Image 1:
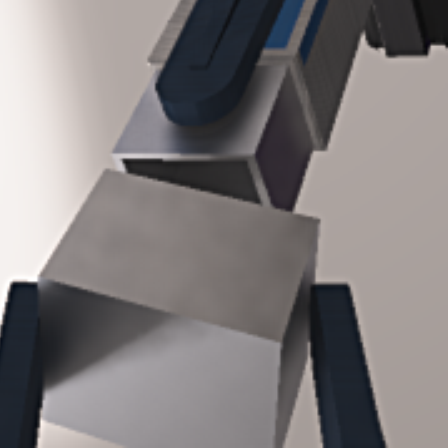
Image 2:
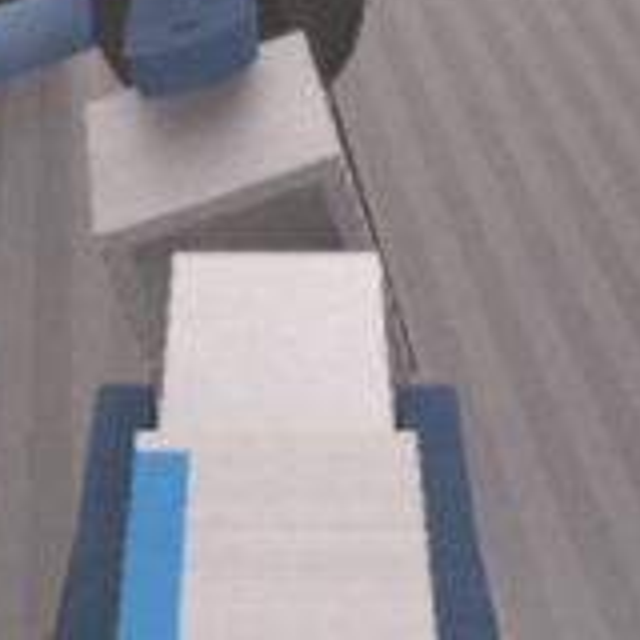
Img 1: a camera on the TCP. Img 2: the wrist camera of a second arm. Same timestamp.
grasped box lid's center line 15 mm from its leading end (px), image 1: (174, 337)
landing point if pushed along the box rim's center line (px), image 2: (264, 426)
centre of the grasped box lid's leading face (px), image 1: (207, 260)
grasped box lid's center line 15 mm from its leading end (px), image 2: (246, 229)
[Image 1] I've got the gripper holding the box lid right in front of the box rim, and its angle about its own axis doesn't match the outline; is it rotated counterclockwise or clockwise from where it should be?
It's rotated 16.4° clockwise from where it should be.
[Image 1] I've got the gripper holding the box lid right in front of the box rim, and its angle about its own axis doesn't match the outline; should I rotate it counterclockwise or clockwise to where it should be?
Rotate it 16.4° counterclockwise.
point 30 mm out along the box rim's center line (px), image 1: (126, 361)
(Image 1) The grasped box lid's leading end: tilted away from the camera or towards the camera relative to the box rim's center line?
away
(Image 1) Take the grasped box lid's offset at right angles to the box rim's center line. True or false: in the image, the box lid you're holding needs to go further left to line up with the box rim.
True
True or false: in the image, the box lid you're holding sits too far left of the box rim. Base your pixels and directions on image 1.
False
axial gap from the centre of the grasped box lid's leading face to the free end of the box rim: 13 mm
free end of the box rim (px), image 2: (276, 367)
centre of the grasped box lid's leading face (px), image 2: (265, 322)
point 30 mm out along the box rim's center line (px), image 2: (276, 158)
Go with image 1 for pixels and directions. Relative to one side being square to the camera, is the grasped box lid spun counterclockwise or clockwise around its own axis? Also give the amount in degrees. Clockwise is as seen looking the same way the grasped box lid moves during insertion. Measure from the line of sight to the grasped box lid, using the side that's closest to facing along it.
16.5° counterclockwise
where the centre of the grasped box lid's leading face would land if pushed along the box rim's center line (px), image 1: (233, 192)
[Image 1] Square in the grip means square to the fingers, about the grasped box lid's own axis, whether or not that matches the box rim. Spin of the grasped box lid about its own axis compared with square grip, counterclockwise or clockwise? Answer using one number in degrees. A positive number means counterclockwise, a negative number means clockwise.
-1.5
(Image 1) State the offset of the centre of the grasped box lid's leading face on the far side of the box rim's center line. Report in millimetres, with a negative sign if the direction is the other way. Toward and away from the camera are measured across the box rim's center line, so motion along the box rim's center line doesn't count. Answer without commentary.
-4
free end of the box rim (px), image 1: (196, 196)
